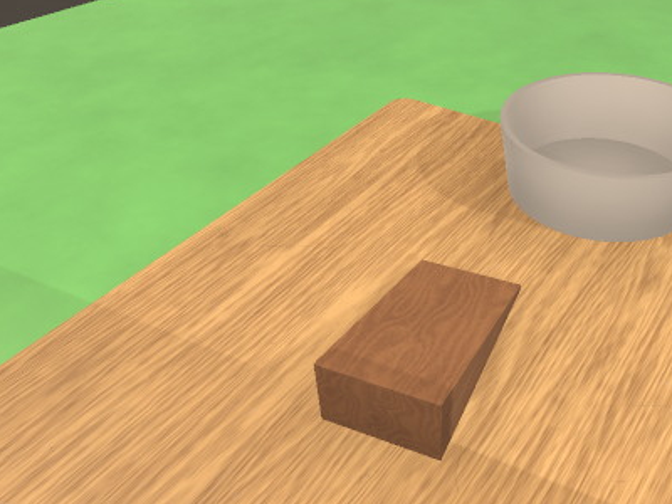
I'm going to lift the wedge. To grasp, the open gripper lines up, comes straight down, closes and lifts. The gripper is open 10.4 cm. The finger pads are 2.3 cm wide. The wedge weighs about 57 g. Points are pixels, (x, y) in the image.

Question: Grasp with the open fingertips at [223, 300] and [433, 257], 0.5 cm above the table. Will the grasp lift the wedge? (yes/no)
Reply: no
